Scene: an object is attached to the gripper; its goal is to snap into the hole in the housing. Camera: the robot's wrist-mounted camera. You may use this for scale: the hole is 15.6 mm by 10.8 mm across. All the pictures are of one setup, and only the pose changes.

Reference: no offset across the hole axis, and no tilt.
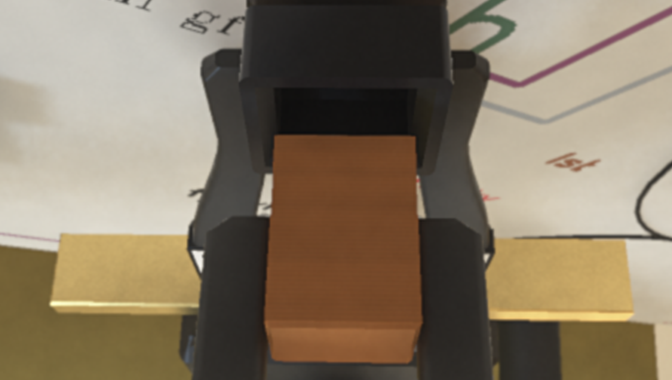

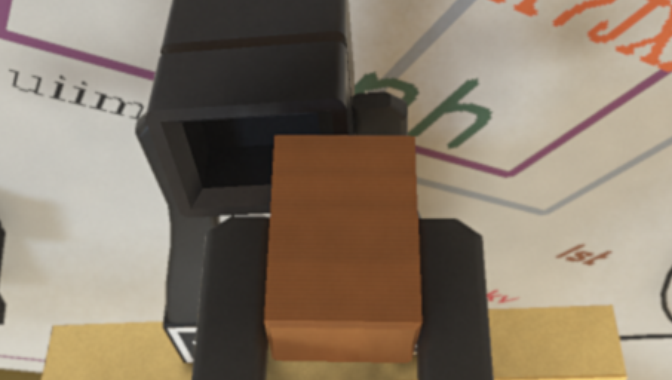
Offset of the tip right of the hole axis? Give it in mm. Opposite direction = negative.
10.0
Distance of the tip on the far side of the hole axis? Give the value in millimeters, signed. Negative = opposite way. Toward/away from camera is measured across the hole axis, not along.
-4.3
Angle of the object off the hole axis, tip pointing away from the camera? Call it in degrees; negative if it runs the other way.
-10
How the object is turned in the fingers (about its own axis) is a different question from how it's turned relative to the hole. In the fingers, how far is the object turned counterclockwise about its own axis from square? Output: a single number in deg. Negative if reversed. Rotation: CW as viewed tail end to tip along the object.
0
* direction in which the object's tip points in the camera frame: [0.03, -0.91, 0.41]

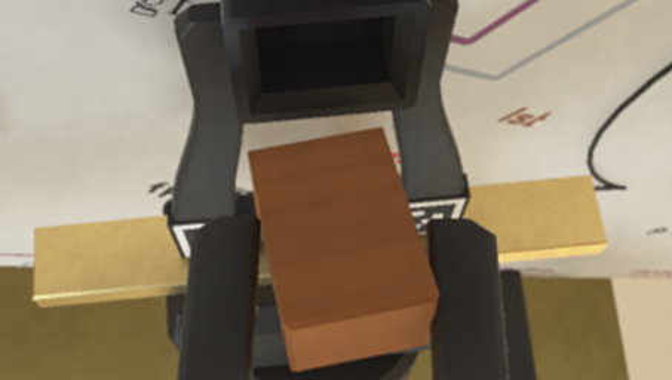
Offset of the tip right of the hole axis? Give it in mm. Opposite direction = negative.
-2.7
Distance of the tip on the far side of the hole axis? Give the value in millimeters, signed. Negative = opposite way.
2.3
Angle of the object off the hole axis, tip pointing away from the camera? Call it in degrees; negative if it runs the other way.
5
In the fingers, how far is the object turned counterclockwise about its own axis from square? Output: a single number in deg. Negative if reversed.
1
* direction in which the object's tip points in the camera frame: [-0.20, -0.85, 0.48]

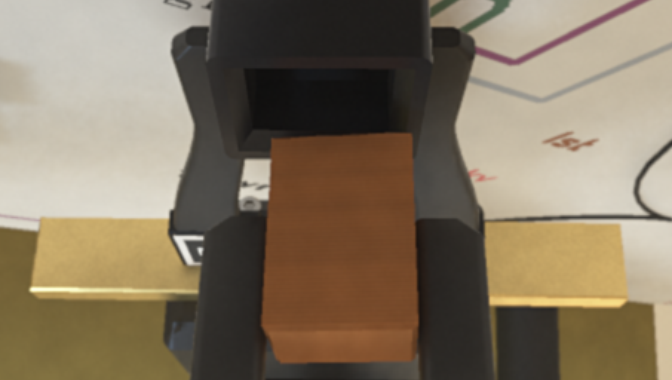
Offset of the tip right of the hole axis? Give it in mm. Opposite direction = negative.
2.8
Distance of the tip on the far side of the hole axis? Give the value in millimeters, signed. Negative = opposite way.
4.1
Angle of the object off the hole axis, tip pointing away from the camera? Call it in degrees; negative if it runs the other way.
0
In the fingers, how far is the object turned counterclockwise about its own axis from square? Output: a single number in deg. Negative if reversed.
5
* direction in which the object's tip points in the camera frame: [0.02, -0.92, 0.39]

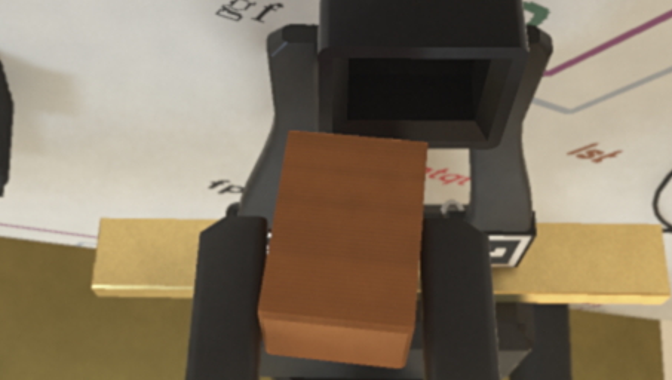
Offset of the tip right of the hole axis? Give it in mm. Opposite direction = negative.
-6.7
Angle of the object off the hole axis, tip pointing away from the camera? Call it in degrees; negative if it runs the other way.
1
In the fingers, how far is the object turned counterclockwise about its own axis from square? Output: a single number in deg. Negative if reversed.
0
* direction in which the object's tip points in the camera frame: [0.12, -0.90, 0.42]

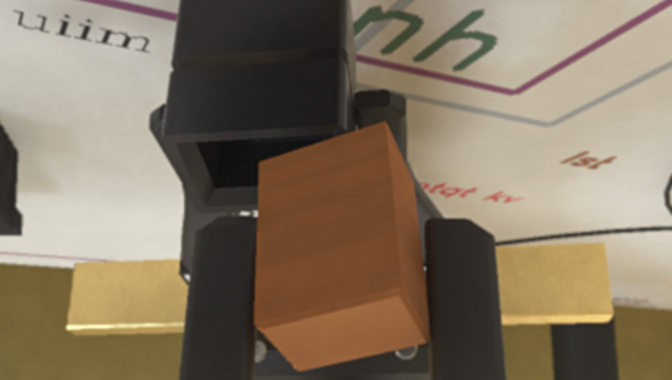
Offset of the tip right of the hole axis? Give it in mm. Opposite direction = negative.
8.8
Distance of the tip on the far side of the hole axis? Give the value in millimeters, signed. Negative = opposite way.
-9.8
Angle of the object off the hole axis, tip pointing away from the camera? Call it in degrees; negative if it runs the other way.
9
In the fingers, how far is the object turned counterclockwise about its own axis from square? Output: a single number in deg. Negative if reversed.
22
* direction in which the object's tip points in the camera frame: [-0.01, -0.83, 0.55]

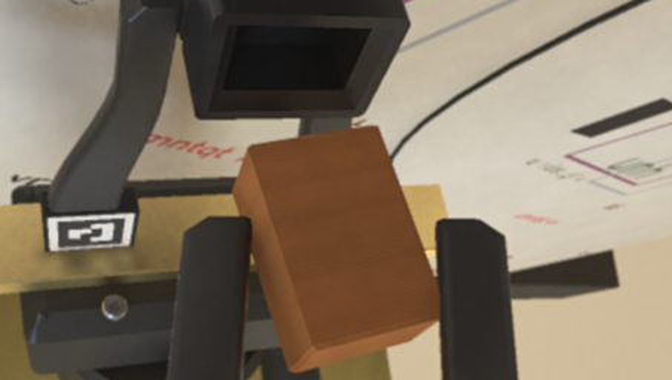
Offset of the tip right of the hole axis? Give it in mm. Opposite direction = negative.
-2.0
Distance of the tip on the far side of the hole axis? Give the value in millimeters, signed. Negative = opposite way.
-0.8
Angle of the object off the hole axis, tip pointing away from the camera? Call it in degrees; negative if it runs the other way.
-8
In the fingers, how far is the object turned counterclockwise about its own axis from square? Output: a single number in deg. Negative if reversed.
-17
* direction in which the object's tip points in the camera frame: [-0.31, -0.93, 0.22]

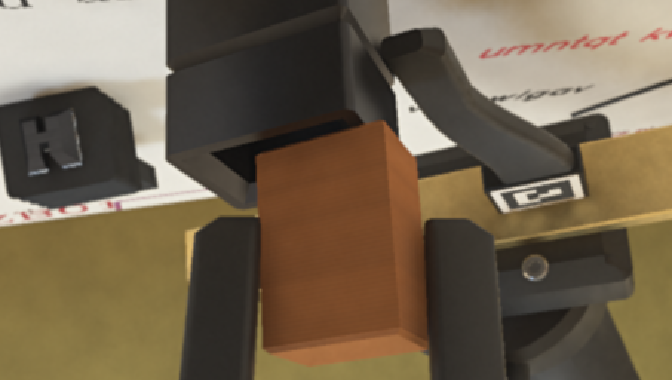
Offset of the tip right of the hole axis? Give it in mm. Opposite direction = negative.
5.5
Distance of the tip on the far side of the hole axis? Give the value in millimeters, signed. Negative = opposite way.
-2.9
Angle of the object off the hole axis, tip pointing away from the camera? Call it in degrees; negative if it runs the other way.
0
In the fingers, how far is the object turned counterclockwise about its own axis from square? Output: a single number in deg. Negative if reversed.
25
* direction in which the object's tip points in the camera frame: [-0.05, -0.97, 0.26]
